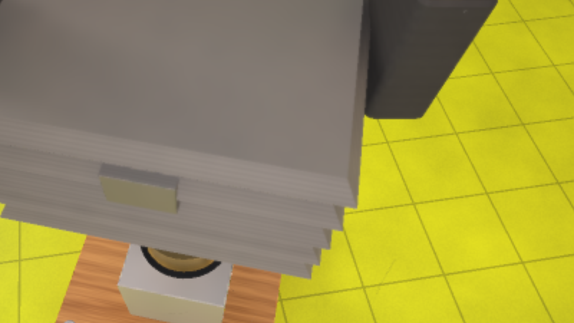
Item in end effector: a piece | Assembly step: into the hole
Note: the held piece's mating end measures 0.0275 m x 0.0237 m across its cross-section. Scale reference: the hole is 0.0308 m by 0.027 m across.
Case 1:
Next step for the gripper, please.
It's lined up and straight, so slide it straight in.
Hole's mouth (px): (185, 236)
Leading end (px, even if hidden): (185, 235)
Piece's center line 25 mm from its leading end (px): (183, 187)
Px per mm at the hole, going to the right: 3.4

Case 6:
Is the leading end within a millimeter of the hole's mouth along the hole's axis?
Yes
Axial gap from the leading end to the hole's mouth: 0.2 mm
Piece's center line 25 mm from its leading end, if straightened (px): (182, 187)
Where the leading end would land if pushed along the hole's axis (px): (185, 236)
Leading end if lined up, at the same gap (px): (185, 235)
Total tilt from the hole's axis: 0.4°
